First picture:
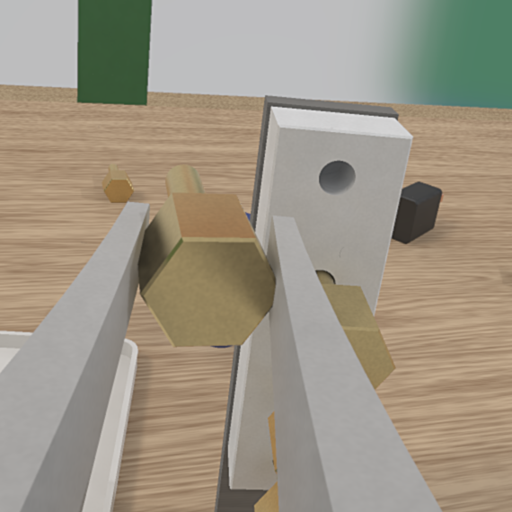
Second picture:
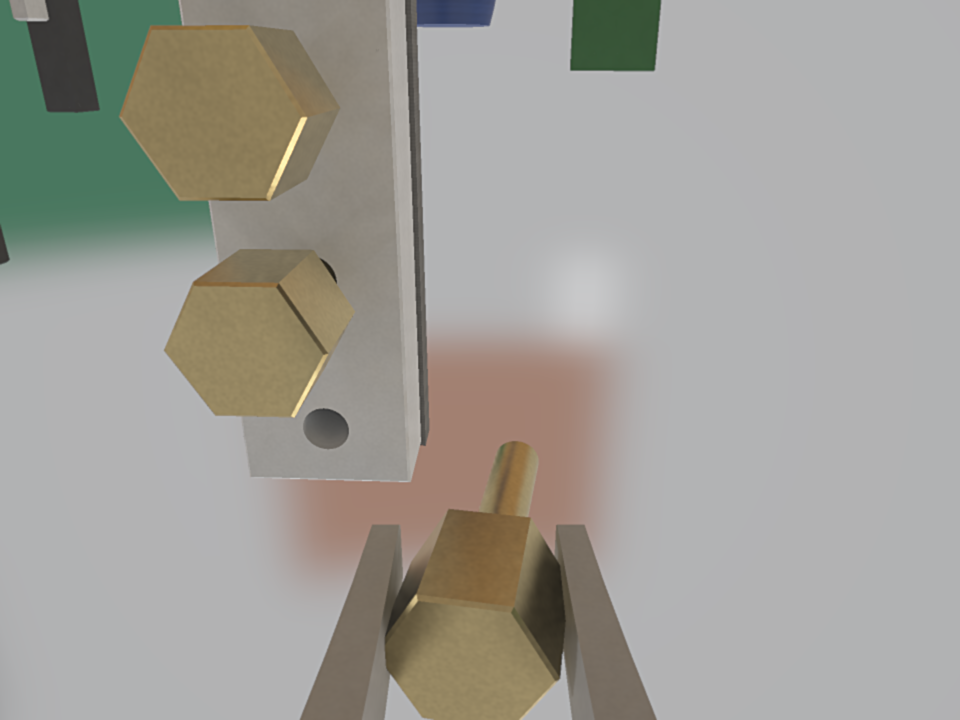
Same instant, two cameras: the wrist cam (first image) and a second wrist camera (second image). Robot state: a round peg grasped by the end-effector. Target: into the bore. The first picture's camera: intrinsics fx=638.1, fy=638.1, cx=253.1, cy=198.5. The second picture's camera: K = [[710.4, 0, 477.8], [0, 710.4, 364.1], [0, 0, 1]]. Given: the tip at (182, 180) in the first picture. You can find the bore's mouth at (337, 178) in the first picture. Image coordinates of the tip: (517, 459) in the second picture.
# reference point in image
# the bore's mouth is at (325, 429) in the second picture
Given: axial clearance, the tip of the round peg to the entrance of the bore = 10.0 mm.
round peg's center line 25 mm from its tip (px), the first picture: (195, 227)
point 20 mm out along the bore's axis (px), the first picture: (354, 209)
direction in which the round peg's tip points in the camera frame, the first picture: [-0.20, -0.39, 0.90]
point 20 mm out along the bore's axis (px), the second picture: (298, 483)
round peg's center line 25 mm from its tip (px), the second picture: (496, 541)
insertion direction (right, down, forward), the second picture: [0.05, -0.40, 0.92]
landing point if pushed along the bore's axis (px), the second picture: (517, 433)
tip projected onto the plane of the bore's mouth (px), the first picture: (183, 165)
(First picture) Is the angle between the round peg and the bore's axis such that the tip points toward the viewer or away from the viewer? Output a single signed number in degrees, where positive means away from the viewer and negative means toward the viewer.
-2
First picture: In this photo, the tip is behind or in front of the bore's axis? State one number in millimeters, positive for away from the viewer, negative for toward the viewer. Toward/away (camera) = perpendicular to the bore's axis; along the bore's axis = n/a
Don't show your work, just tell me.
-12.9
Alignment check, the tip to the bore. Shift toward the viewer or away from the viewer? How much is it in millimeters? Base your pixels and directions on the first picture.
12.9 mm away
